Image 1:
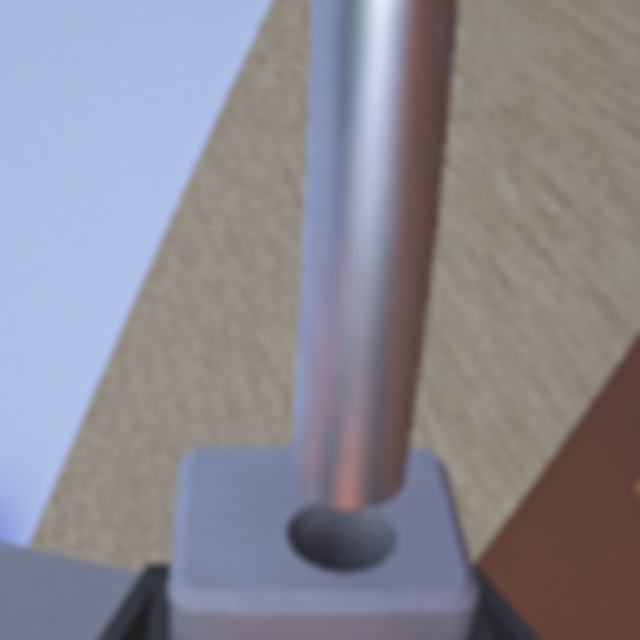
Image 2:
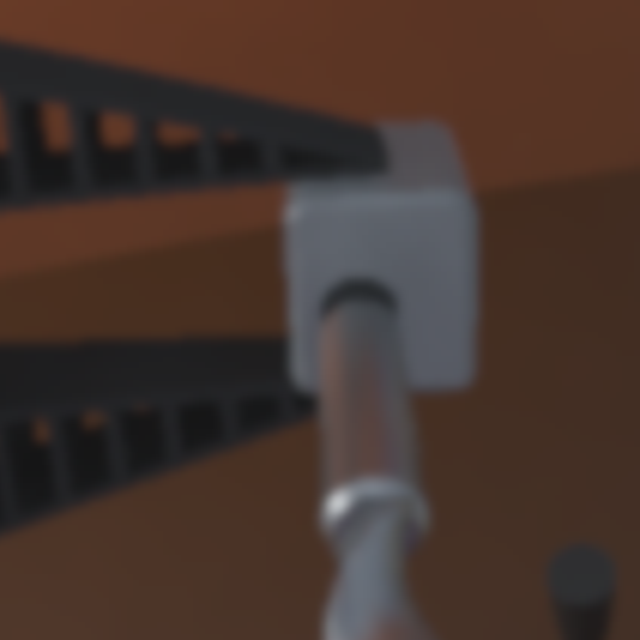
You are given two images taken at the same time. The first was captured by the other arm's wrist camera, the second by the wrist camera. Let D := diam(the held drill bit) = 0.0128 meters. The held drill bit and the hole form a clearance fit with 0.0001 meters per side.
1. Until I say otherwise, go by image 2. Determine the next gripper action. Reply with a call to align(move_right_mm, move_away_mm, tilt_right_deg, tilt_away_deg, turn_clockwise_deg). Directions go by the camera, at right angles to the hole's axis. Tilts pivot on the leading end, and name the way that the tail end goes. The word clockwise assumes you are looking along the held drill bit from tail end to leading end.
align(0.0, 0.0, 0, 0, 0)
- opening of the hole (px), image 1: x=341, y=534
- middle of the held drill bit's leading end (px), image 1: x=347, y=481
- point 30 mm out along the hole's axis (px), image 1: x=363, y=308
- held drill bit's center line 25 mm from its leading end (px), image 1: x=366, y=281
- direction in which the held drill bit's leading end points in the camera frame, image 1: [0.00, 0.84, 0.54]
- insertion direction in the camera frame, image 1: [0.00, 0.84, 0.55]
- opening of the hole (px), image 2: x=359, y=313
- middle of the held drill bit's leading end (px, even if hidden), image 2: x=360, y=334
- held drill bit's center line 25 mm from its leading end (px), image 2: x=366, y=409
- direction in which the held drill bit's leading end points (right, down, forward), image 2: [0.05, -0.50, 0.86]
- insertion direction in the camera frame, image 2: [0.05, -0.50, 0.86]
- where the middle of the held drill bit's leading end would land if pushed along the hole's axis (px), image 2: x=359, y=314
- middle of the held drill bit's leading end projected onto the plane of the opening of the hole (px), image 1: x=342, y=534
